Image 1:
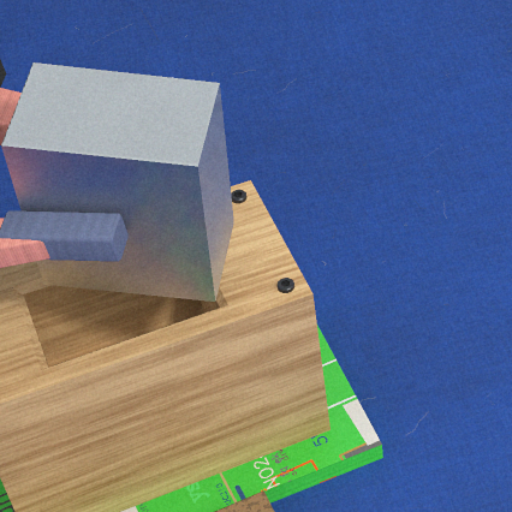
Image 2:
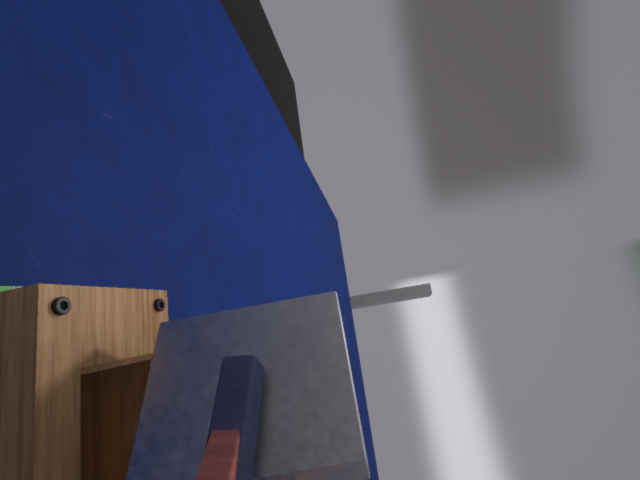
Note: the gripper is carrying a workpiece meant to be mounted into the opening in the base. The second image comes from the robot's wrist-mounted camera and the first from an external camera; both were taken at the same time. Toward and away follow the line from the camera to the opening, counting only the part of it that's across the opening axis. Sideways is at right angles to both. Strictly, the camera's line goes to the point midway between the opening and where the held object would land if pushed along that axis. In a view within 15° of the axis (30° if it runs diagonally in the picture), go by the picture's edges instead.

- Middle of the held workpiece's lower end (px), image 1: (141, 253)
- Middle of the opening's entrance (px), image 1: (119, 296)
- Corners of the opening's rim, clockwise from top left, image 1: (21, 289), (186, 235), (218, 302), (46, 362)
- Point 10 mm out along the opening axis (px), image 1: (112, 270)
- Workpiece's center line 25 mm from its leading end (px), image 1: (129, 192)
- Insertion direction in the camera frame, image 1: [-0.02, 0.71, 0.71]
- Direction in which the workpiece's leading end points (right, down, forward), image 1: [-0.10, 0.61, 0.79]
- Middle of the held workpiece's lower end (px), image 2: (165, 412)
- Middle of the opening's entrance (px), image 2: (127, 447)
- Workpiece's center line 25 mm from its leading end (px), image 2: (251, 397)
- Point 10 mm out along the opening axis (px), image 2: (158, 444)
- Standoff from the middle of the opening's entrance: 12.5 mm
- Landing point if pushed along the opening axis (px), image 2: (126, 417)
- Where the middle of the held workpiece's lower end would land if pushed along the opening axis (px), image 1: (149, 286)

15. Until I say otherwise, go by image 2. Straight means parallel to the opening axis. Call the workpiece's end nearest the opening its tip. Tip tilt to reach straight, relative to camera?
8.4° away from the camera.

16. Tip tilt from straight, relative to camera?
8.4° toward the camera.

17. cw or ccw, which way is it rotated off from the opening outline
cw

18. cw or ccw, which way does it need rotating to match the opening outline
ccw

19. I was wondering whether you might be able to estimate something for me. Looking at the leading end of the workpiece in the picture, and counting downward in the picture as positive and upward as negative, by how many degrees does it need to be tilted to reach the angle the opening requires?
-2.9°

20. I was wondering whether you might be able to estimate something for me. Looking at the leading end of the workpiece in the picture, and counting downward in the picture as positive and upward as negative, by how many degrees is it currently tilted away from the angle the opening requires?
+2.9°

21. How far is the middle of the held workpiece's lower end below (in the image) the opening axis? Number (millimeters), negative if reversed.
-7.8
